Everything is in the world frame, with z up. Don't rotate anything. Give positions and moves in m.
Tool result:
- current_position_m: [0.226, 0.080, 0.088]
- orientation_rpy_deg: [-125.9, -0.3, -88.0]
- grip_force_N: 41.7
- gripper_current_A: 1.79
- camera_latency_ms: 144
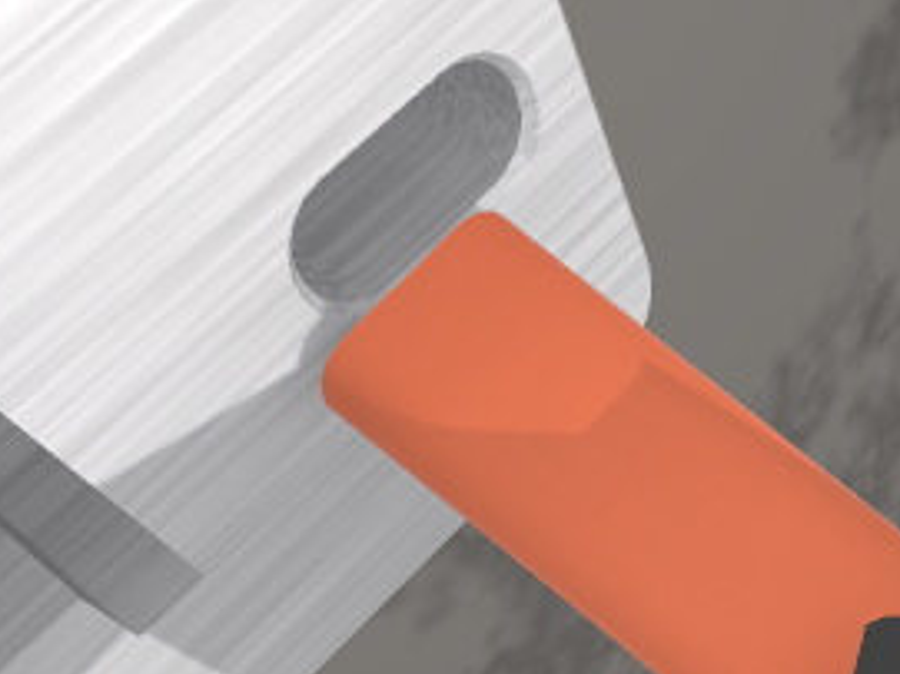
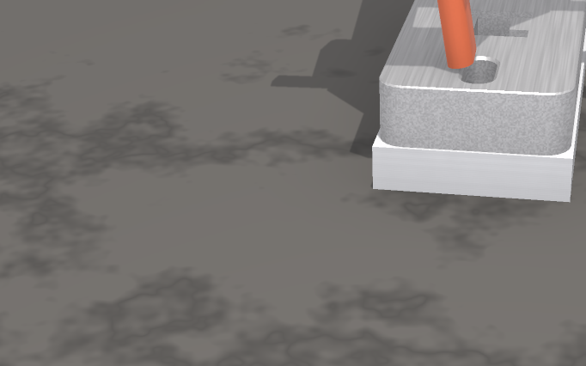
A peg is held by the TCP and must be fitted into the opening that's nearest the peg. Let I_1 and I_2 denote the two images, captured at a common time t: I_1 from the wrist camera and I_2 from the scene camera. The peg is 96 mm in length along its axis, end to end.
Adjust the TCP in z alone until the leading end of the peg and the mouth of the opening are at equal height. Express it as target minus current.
[0.000, 0.000, -0.002]
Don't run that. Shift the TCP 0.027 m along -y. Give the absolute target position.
[0.226, 0.053, 0.088]
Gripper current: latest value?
1.79 A
